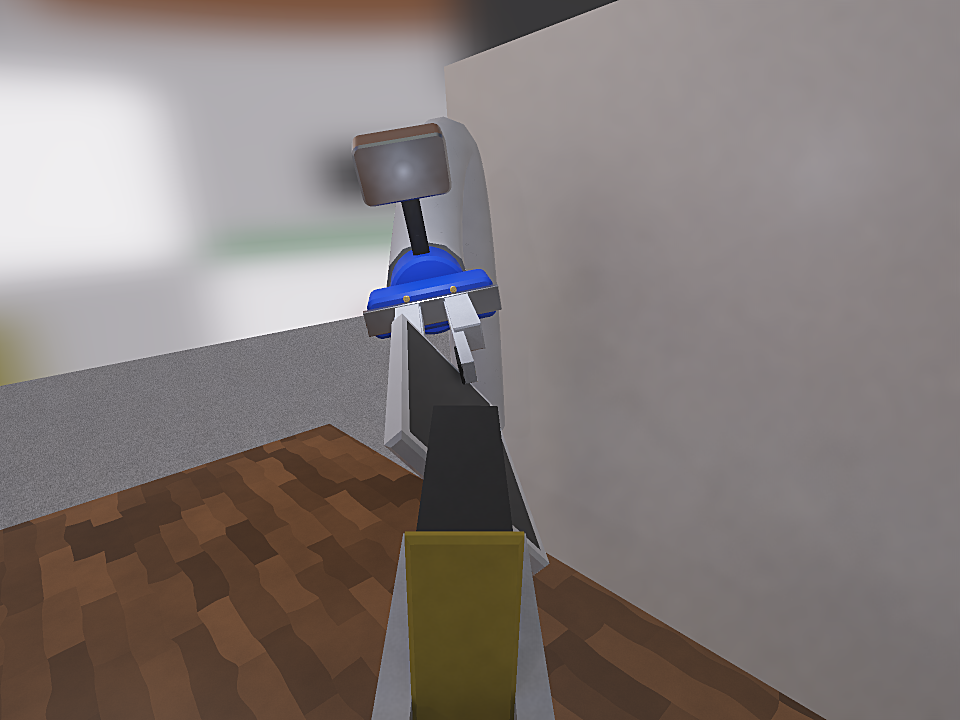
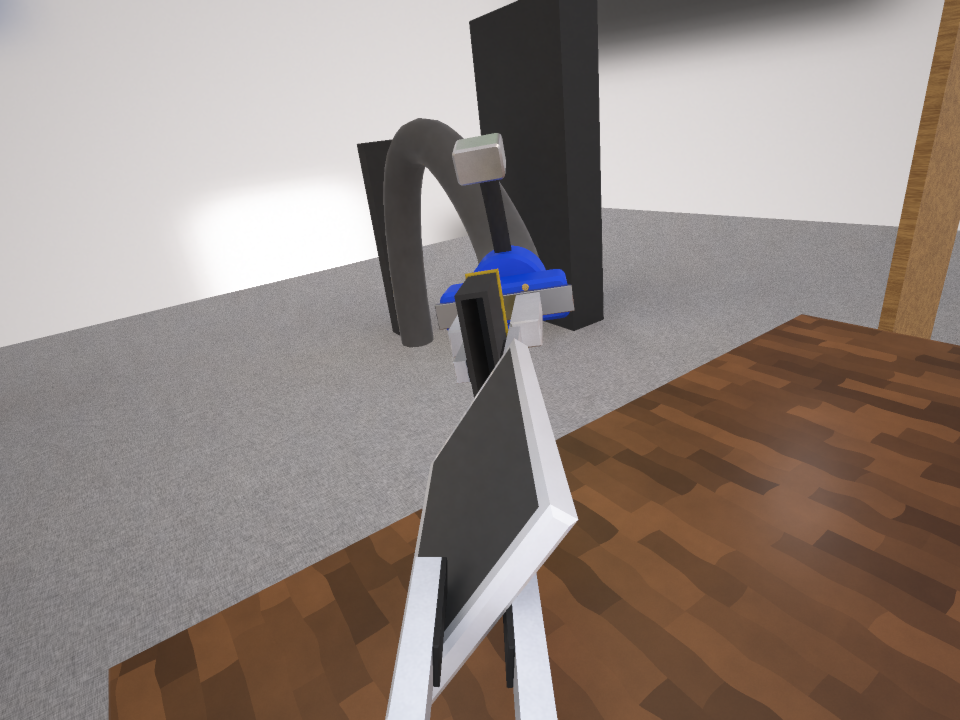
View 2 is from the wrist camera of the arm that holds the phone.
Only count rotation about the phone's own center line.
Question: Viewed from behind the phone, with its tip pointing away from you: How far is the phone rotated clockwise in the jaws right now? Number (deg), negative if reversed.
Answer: 31
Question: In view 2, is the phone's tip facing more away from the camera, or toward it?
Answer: Away
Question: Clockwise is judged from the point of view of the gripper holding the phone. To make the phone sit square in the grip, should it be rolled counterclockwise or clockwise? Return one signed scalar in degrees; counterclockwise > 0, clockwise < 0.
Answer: 31
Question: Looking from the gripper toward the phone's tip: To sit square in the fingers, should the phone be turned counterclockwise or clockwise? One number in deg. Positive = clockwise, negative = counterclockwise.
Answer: -31
